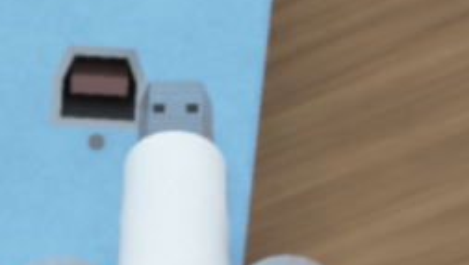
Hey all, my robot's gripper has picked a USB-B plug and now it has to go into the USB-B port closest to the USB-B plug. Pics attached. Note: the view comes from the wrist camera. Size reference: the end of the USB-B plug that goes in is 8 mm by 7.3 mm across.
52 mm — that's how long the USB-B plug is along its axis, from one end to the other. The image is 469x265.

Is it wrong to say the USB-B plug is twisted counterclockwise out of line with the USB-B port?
No
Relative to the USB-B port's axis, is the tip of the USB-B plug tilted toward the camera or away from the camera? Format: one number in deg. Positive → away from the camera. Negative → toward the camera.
-9
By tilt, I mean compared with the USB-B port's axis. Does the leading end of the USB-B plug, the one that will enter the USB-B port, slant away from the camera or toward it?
toward
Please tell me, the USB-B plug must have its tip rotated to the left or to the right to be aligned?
To the left.
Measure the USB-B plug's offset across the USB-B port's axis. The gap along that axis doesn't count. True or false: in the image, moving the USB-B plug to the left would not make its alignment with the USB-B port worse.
True
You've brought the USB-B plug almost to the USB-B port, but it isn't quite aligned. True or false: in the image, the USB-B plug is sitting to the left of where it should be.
False
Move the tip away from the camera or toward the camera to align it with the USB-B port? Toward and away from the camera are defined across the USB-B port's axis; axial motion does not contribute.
away
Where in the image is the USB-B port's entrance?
(99, 87)
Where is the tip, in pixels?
(176, 108)
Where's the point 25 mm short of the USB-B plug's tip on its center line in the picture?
(174, 250)
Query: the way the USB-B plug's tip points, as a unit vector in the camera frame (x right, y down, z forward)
[0.00, -0.61, 0.80]
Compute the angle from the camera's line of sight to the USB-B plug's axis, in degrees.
33 deg
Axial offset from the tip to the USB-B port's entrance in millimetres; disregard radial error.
8.7 mm
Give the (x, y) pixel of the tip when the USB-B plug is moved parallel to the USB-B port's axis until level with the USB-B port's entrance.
(173, 76)
